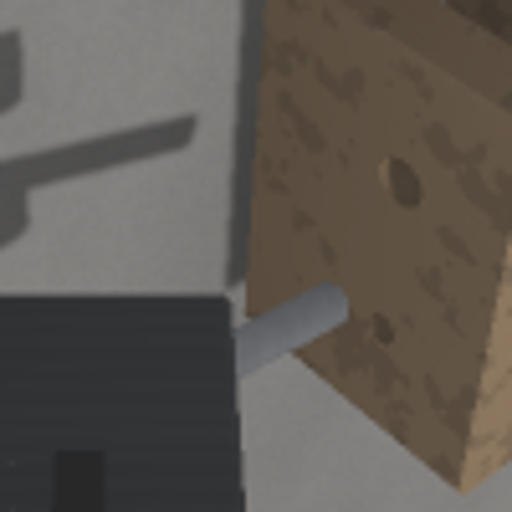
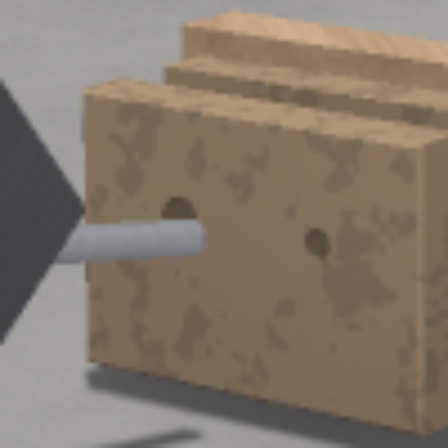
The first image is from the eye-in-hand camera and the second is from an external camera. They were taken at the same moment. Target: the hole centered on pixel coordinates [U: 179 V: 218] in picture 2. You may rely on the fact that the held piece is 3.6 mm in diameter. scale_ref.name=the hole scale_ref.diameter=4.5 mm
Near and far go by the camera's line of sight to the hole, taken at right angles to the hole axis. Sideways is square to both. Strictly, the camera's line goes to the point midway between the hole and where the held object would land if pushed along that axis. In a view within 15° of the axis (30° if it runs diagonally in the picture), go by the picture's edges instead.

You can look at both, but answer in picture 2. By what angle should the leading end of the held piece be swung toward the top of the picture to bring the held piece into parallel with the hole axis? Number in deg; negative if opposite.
12

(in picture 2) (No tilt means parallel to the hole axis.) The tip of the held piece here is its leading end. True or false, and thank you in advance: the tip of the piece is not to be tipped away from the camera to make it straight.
False

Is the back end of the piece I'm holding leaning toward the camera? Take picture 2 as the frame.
No.

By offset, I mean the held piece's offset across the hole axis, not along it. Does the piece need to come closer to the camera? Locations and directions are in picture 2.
No.
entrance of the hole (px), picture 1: (401, 182)
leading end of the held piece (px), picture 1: (333, 302)
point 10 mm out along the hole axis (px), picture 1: (311, 237)
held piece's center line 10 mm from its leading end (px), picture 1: (257, 343)
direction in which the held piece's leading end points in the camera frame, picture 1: [0.65, -0.28, 0.70]
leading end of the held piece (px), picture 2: (196, 237)
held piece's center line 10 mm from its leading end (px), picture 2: (112, 242)
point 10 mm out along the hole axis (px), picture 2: (116, 238)
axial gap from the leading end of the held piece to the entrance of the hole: 7.6 mm
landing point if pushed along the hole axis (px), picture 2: (244, 221)
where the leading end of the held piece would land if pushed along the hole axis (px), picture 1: (399, 260)

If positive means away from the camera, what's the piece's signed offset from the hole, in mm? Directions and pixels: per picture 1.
+6.2 mm

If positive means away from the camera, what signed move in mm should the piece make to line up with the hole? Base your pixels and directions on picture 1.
-6.2 mm
